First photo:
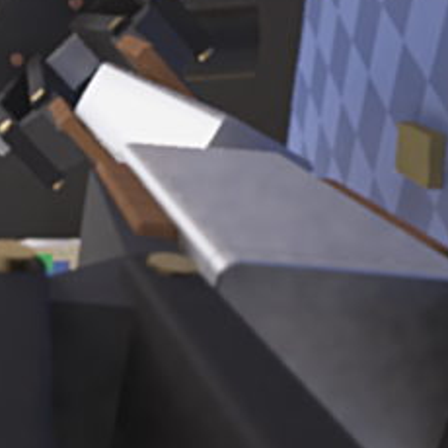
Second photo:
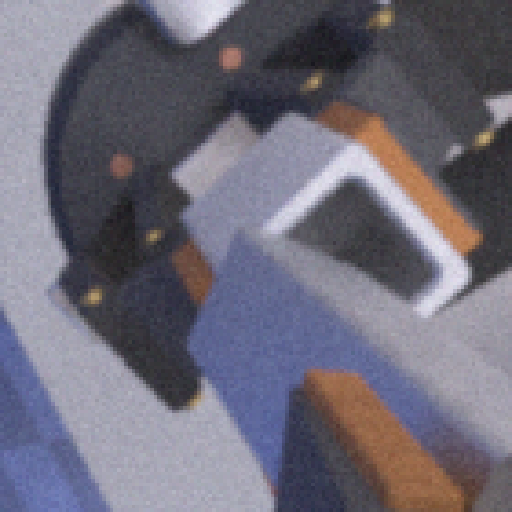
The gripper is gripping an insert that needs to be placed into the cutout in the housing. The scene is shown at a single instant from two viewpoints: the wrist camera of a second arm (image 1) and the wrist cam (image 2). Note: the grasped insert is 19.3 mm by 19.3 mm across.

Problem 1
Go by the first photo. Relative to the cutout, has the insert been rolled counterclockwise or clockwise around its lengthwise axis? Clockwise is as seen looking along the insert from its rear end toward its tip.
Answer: Counterclockwise
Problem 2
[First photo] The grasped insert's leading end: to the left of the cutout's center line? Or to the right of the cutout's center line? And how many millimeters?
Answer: 10.9 mm right
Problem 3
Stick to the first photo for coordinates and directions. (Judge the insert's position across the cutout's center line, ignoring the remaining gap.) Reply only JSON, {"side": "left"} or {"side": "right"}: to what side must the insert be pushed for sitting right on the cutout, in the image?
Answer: {"side": "left"}
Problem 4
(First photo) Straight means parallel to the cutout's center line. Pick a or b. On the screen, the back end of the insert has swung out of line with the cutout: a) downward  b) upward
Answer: a
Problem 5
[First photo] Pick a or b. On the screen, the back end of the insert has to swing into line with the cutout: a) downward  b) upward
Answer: b
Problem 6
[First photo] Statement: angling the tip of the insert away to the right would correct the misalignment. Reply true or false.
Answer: false
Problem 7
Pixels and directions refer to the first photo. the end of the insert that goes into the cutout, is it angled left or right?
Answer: right
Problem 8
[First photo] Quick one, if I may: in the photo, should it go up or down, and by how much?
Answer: Down, 4.1 mm
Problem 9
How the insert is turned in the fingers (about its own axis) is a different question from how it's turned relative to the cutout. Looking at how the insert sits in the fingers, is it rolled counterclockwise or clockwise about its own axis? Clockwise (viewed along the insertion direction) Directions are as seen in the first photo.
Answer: Clockwise
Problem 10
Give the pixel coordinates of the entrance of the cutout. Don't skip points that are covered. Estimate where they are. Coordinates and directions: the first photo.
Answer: [187, 224]
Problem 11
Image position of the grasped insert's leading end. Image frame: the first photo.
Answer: [240, 187]
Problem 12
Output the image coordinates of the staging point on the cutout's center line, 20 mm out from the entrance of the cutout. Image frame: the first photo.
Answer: [160, 191]
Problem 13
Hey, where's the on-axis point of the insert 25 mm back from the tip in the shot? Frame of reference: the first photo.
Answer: [195, 158]
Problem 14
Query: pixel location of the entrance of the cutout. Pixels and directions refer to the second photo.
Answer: [344, 273]
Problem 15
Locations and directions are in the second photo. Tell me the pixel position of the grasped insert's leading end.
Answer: [275, 312]
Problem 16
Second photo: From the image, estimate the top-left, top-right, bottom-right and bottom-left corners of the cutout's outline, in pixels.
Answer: [247, 272], [352, 174], [441, 275], [336, 369]
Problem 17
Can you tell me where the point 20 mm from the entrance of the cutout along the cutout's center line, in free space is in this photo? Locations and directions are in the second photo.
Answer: [375, 301]
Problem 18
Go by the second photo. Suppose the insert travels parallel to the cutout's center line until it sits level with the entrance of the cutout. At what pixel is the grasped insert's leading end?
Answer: [265, 300]
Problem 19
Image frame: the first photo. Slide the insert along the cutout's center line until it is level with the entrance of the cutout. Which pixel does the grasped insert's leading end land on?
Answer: [256, 201]
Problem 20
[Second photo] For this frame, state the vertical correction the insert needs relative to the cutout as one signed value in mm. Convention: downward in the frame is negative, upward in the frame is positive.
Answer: +3.8 mm
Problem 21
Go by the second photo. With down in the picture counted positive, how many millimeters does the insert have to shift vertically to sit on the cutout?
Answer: -3.8 mm
